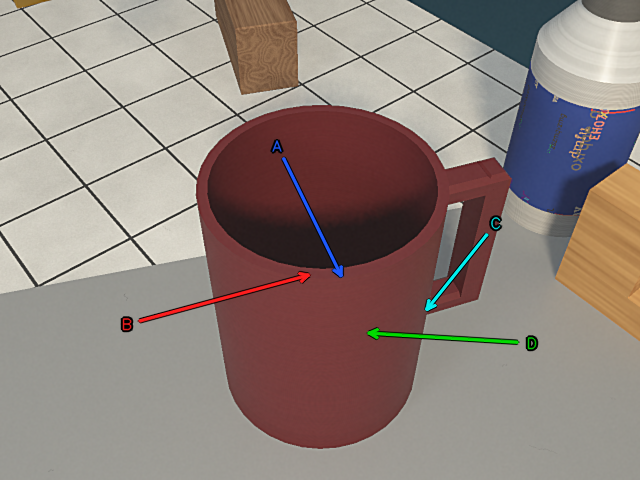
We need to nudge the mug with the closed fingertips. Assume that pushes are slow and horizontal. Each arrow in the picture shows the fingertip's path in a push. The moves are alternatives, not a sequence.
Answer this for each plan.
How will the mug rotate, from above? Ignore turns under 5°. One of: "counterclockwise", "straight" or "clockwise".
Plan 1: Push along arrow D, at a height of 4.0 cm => clockwise
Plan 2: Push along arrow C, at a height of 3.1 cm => clockwise
